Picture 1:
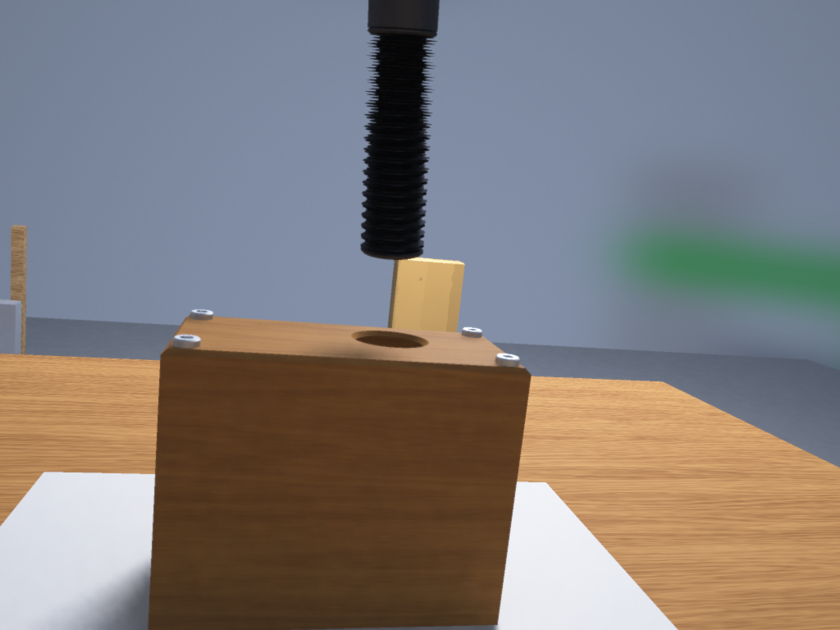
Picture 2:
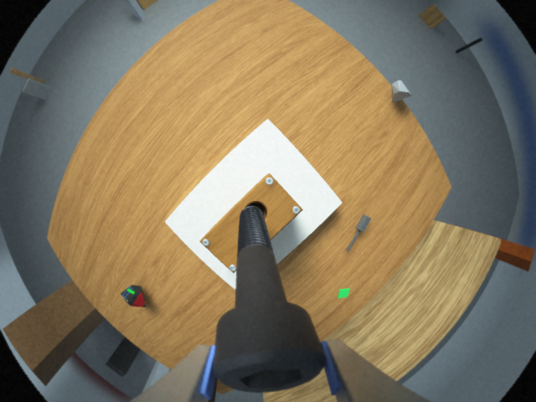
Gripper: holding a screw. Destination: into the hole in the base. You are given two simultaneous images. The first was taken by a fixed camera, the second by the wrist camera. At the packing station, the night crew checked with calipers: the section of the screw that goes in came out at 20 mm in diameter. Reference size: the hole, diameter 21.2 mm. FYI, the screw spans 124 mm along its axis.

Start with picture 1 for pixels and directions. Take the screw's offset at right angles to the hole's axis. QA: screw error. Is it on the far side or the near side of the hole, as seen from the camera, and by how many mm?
Far side, 3.3 mm
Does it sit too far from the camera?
Yes.
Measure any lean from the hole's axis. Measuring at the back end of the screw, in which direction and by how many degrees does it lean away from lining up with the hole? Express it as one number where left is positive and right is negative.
+2.8°
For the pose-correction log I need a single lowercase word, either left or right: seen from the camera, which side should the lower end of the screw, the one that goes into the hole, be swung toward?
left
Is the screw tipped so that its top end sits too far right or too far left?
left
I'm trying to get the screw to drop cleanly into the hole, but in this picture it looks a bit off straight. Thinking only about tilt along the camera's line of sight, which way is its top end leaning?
Toward the camera
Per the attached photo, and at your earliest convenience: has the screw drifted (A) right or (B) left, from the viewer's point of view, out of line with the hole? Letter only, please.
B
